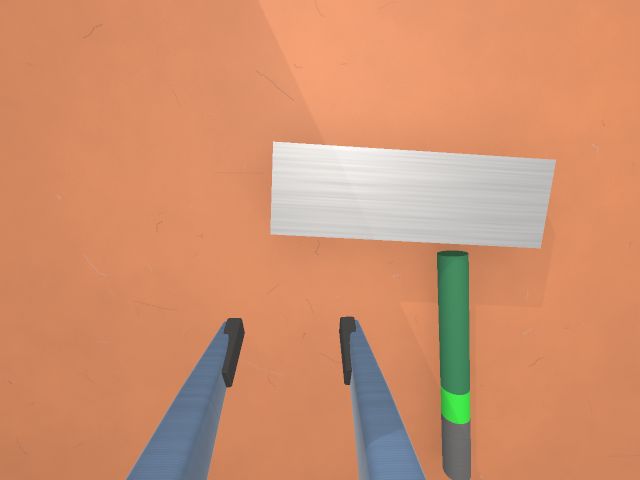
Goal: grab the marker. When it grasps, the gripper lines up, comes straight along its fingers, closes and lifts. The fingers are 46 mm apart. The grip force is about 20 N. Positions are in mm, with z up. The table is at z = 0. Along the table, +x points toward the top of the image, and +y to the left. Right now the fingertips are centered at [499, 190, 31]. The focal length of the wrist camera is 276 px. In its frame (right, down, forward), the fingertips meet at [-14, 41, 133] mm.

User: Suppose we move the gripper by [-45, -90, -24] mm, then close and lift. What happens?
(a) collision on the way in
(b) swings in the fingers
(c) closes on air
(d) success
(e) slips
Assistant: d

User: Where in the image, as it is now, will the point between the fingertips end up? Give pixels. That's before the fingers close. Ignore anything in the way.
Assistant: [446, 375]

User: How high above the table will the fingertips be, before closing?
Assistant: 7 mm
